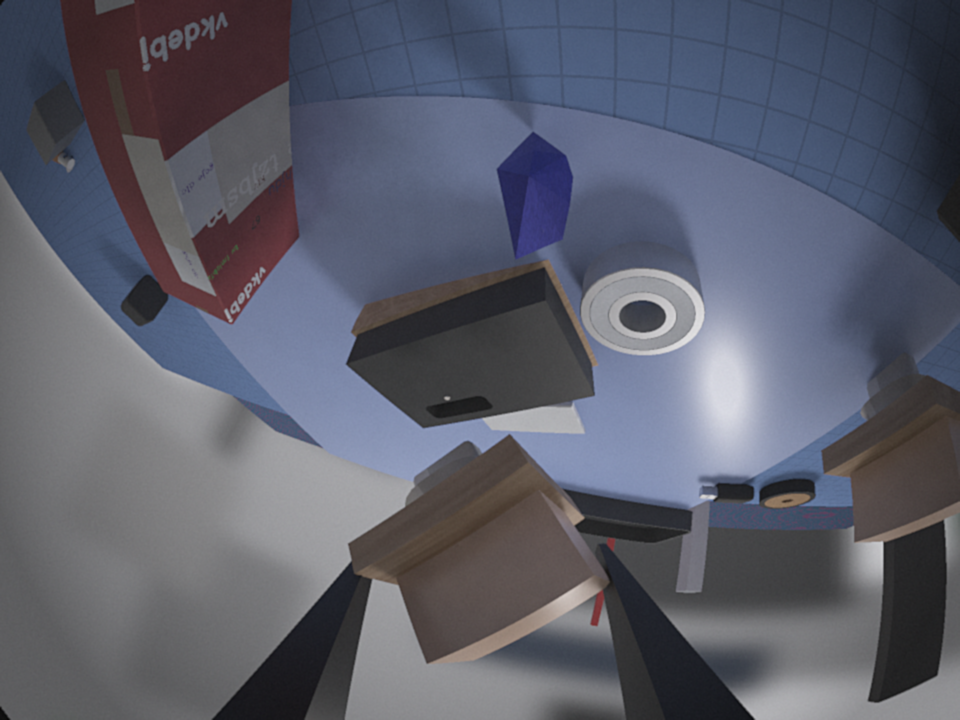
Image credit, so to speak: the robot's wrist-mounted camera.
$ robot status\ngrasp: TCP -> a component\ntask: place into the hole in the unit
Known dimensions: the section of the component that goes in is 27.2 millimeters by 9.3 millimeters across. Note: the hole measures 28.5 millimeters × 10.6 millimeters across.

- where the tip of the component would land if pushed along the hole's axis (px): [455, 404]
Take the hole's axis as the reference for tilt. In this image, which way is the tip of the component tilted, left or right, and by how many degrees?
Left, 25 degrees
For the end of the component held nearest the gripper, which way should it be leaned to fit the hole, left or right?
left
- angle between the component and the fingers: 28 degrees
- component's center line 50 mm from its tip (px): [502, 583]
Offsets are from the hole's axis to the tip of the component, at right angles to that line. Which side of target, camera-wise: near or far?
Near.
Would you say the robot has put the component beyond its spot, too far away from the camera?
No
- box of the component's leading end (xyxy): [411, 438, 479, 487]
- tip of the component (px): [445, 464]
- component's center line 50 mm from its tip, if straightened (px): [425, 600]
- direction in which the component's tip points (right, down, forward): [-0.40, -0.53, 0.75]
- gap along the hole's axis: 25.8 mm
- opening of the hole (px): [458, 407]
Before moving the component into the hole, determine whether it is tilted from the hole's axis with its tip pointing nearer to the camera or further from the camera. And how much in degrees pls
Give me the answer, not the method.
further, 21 degrees
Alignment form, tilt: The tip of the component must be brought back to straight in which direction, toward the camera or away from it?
The tip must be brought back 21° toward the camera.
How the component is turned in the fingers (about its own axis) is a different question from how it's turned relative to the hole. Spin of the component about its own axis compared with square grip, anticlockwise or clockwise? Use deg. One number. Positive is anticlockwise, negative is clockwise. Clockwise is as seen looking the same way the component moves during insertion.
30
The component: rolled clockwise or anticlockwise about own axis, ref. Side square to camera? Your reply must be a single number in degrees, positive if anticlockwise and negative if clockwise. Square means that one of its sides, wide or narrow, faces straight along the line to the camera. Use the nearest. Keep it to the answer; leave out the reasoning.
20
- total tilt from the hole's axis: 32 degrees
